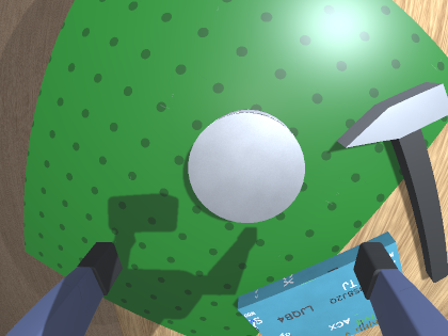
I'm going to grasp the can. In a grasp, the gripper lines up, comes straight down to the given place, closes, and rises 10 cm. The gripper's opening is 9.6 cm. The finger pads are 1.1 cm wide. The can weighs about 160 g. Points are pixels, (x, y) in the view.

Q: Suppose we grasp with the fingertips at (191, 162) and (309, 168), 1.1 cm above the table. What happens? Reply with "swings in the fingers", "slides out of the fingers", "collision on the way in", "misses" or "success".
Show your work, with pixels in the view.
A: Way in: clear.
The fingers overlap it by 2.4 cm from their tips.
Width at the pads: 8.4 cm
Once gripped, the pads press on it head-on.
Weight: about 160 g
Center of mass: (247, 164), 0.1 cm horizontally from the middle of where it's gripped
The pads can hold that.
Answer: success
